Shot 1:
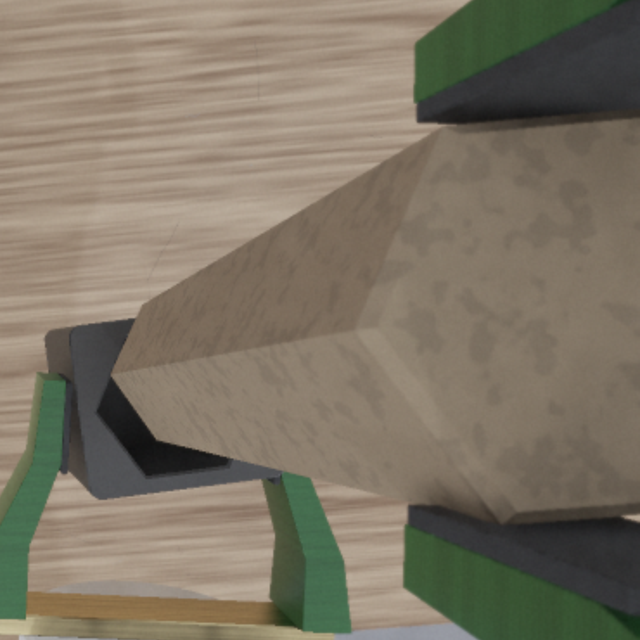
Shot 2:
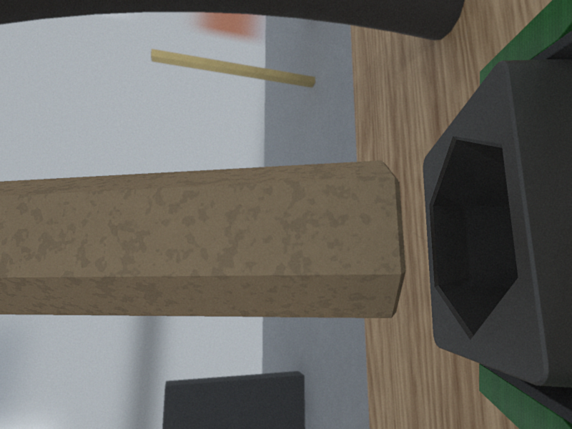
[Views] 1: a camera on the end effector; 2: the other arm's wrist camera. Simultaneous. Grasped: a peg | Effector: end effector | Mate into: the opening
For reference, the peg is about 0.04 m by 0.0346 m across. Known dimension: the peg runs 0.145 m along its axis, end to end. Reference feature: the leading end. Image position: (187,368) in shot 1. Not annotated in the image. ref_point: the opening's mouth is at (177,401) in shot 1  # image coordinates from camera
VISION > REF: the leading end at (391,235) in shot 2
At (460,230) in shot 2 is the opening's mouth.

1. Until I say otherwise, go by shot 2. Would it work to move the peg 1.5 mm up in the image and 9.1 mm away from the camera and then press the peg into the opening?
No. That move goes the wrong way. Tilt the peg's rear end 2.7° up in the image and 3.3° toward the camera, pivoting on its leading end. Turn it 2.7° counterclockwise, as seen from its rear end. Move the peg 1.5 mm up in the image and 9.1 mm toward the camera. Then push it straight in.

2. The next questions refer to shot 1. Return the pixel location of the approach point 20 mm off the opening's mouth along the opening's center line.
(199,406)

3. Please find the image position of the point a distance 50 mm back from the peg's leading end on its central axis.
(248,359)

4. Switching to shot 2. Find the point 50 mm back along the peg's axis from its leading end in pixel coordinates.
(201,240)

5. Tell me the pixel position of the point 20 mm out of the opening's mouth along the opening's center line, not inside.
(369,229)

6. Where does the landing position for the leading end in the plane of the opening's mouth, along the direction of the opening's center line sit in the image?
(445,236)

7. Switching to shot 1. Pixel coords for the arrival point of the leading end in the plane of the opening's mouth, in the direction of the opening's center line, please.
(173,367)

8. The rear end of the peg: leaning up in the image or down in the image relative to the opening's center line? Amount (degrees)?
Up, 3.0°

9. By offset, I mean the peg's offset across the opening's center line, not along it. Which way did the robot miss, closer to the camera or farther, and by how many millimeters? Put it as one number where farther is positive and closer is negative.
-2.4 mm

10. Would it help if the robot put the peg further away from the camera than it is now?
Yes
